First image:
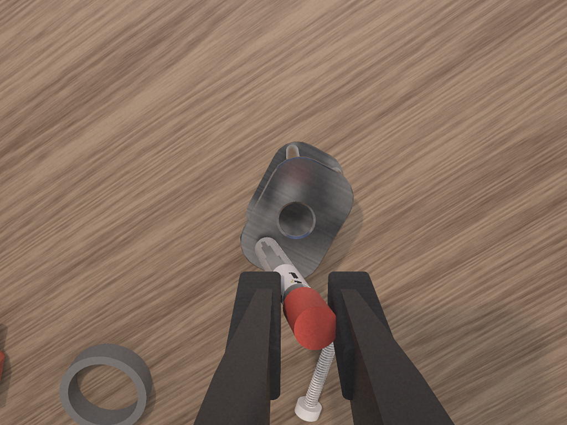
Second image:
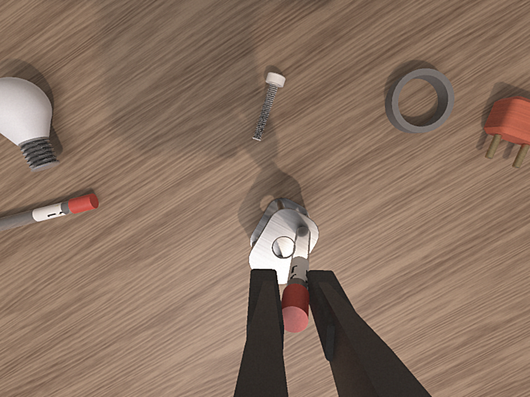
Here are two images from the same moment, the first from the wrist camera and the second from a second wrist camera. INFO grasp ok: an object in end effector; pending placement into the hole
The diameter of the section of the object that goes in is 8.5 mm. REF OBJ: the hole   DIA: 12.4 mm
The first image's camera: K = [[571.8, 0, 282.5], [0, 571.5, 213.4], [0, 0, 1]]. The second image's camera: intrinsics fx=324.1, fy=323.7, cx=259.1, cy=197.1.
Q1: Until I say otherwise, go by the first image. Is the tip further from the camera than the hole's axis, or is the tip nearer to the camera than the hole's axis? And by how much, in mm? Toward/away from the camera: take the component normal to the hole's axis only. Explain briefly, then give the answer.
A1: The first image: tip at (266, 248), hole at (296, 220)
The second image: tip at (303, 233), hole at (283, 247)
Let g be the gap along the axis, d the offset away from the first image's camera, and s the offset to the right in the first image
s ≈ -10.5 mm
In the first image it looks 9.0 mm out along the axis: 0.28 g + 0.96 d + 0.09 s = 9.0
In the second image it looks -5.6 mm out along the axis: 0.33 g - 0.91 d - 0.25 s = -5.6
Solving: g = 2.0 mm, d = 9.8 mm
Final answer: 9.8 mm further

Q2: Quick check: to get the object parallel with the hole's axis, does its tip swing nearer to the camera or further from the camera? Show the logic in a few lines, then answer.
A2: Tip at (266, 248)
50 mm back along its center line: (292, 289)
If it were straight, that would be at (261, 308)
The difference has a component of 17.8 px nearer to the camera
At about 3.4 px/mm, that's 17.8 / 3.4 = 5.2 mm
Its tail end leans asin(5.2 / 50) = 6° that way, so its tip points further from the camera
Final answer: Nearer

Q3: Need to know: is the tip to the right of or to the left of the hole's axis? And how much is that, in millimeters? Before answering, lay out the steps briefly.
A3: Tip at (266, 248), hole at (296, 220)
Gap along the axis ≈ 2.2 mm
Pushed straight in, it lands at (266, 246)
Its miss has a component of 29.3 px to the left
Scale that way ≈ 2.8 px/mm
Offset = 29.3 / 2.8 = 10.5 mm
Final answer: 10.5 mm left

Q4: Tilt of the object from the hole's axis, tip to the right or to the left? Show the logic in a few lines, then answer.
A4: Tip at (266, 248)
50 mm back along its center line: (292, 289)
If it were straight, that would be at (261, 308)
The difference has a component of 30.9 px to the right
At about 3.69 px/mm, that's 30.9 / 3.69 = 8.4 mm
Its tail end leans asin(8.4 / 50) = 10° that way, so its tip points to the left
Final answer: Left
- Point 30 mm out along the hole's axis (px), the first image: (298, 248)
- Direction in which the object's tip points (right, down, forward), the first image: [-0.17, -0.17, 0.97]
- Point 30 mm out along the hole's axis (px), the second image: (288, 267)
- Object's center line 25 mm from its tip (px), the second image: (301, 251)
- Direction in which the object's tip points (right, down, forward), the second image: [0.17, -0.26, 0.95]
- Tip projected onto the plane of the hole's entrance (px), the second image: (302, 232)
